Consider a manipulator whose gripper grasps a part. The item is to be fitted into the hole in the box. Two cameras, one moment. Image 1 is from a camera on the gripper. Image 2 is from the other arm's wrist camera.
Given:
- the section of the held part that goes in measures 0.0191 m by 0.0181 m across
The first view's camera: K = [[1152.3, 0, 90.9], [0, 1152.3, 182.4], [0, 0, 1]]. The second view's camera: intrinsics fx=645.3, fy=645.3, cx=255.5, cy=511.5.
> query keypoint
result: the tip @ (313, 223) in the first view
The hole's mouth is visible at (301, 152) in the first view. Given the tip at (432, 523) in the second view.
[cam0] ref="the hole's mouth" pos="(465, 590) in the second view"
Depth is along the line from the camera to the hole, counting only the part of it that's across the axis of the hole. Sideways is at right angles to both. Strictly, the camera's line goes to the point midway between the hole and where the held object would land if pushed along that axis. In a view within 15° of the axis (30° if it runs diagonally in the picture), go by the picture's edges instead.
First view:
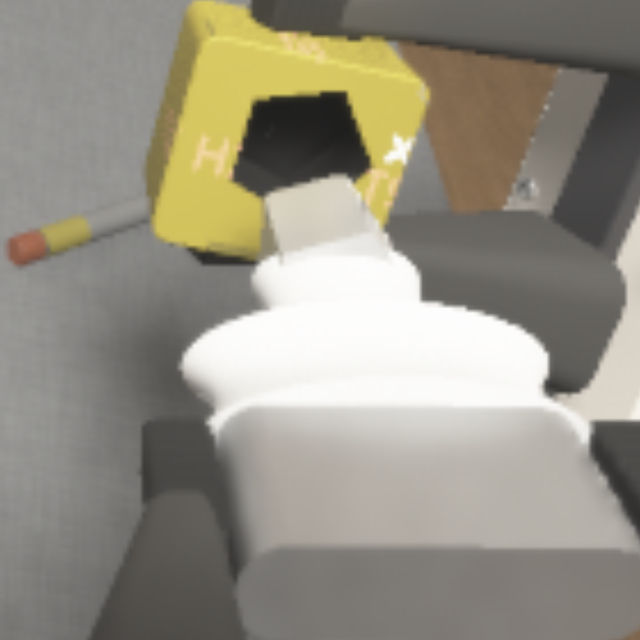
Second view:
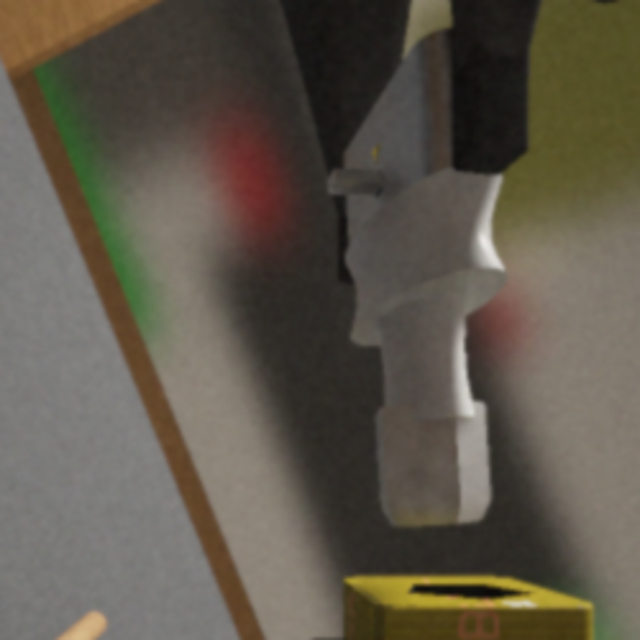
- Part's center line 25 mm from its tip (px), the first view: (346, 315)
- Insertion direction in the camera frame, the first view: [-0.01, -0.38, 0.92]
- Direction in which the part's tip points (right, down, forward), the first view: [0.01, -0.44, 0.90]
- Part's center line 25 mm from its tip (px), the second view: (423, 379)
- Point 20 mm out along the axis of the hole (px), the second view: (465, 477)
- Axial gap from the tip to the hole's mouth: 12.0 mm
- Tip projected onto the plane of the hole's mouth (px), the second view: (432, 591)
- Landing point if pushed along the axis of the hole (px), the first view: (298, 191)

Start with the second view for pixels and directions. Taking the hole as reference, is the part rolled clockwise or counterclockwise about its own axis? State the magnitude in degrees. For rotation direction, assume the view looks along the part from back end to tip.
12.2° counterclockwise

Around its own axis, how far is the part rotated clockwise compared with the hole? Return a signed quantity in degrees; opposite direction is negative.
-12.2

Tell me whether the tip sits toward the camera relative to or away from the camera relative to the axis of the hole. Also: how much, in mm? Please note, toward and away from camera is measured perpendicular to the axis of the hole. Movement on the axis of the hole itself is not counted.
3.2 mm toward

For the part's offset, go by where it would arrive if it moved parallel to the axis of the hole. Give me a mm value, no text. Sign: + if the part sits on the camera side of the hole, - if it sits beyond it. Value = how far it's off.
3.2

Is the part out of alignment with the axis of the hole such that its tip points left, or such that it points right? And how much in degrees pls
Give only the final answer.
3.8° right

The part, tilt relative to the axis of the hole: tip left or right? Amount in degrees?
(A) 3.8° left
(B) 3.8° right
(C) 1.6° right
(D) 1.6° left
B
